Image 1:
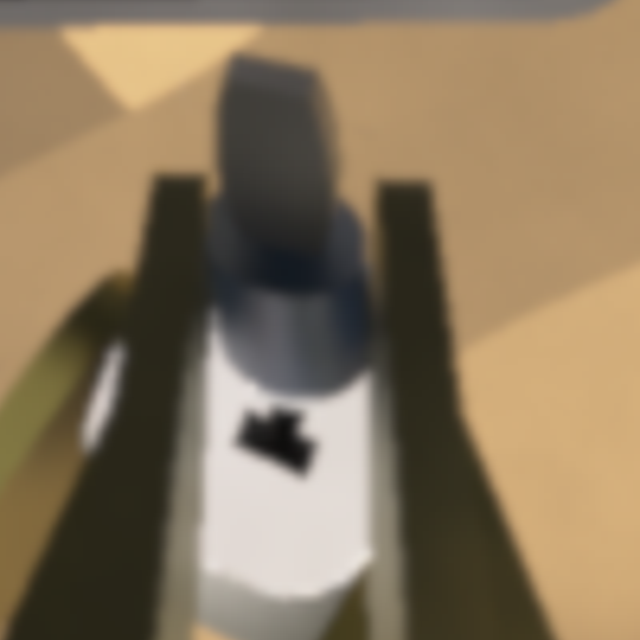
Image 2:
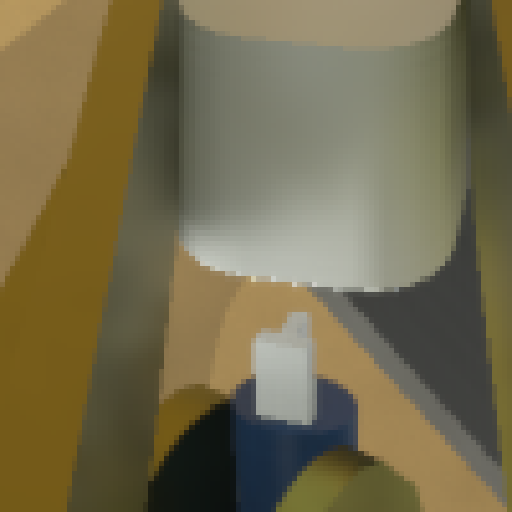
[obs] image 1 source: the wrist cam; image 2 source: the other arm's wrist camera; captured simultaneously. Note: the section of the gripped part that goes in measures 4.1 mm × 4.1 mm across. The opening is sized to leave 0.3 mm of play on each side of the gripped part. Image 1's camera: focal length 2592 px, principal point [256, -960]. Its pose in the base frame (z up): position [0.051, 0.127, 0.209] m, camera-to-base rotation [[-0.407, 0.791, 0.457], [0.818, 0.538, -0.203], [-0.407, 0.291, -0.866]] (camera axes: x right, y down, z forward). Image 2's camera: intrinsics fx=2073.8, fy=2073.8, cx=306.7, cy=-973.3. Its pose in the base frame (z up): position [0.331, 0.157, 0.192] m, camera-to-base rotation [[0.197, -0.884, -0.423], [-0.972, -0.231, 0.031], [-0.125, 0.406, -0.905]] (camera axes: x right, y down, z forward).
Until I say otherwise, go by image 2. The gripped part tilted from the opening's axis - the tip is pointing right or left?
left
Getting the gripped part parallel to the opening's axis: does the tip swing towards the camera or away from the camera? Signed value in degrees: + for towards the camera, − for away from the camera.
-1
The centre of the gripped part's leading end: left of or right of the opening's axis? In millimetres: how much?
0.5 mm left
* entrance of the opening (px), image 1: [284, 421]
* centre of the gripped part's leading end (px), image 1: [296, 372]
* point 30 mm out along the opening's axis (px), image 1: [286, 252]
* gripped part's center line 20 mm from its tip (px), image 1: [285, 240]
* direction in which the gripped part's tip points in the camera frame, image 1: [0.04, 0.72, 0.69]
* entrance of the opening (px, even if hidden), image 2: [297, 206]
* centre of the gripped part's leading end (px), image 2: [290, 328]
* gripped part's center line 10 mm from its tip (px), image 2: [297, 468]
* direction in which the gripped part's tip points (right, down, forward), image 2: [-0.05, -1.00, 0.01]
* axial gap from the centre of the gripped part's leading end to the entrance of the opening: 8.9 mm
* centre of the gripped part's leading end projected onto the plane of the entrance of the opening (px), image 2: [290, 202]
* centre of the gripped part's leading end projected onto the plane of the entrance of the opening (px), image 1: [295, 418]
